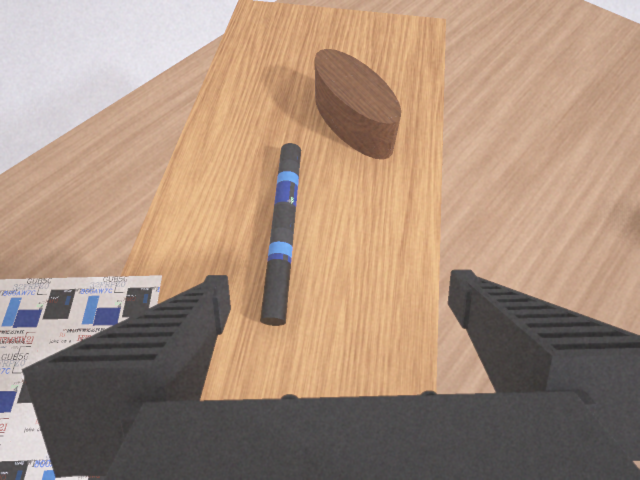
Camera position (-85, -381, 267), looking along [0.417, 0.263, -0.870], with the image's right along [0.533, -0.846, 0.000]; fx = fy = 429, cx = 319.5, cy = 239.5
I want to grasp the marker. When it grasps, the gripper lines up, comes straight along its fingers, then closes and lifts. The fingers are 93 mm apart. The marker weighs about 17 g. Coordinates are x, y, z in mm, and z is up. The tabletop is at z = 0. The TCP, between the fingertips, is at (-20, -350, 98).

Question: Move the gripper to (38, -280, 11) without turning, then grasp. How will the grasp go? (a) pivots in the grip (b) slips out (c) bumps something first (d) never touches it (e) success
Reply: e

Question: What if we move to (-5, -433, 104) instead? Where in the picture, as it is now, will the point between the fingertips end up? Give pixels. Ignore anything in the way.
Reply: (552, 362)

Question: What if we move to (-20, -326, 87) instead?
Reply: (294, 273)

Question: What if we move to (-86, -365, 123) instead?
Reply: (275, 454)

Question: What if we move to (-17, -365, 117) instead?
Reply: (382, 283)
